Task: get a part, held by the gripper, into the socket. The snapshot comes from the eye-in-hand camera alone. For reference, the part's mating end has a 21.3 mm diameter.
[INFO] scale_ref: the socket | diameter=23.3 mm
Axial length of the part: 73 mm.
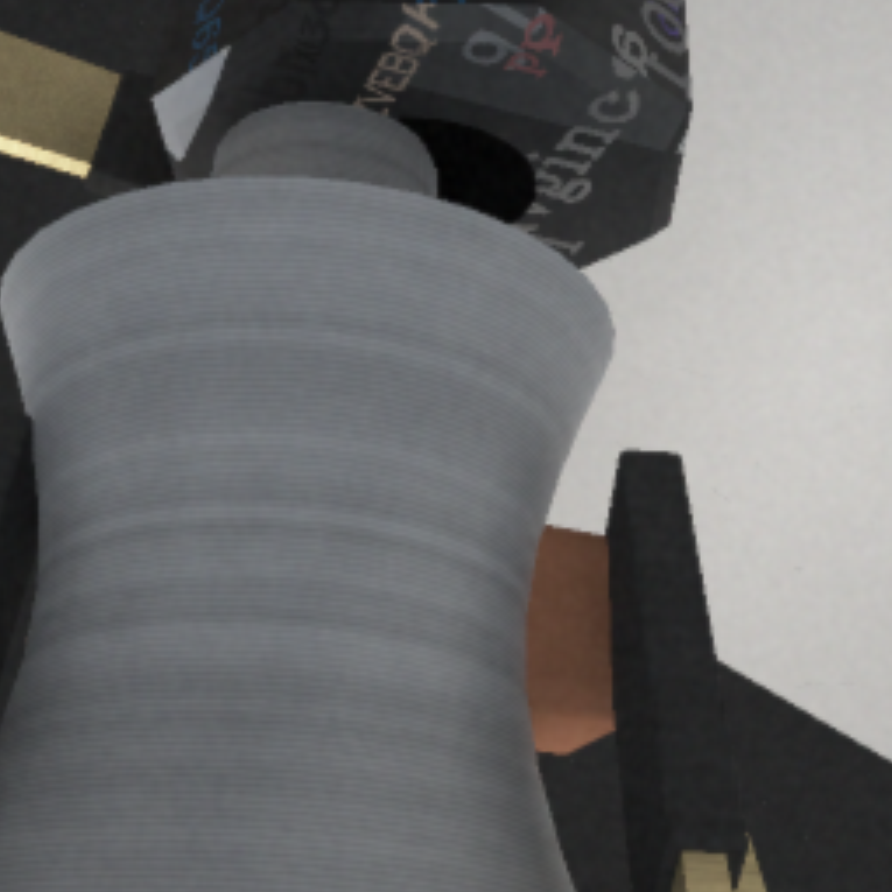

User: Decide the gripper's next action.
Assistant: Shift the part 9.2 mm right and 3.2 mm away from the camera. Then slide it straight in.
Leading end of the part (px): (326, 162)
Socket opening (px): (419, 185)
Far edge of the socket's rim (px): (412, 244)
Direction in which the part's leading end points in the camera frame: [0.03, -0.81, 0.58]

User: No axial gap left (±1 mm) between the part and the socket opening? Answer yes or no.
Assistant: Yes
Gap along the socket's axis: 0.2 mm
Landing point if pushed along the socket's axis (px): (326, 160)
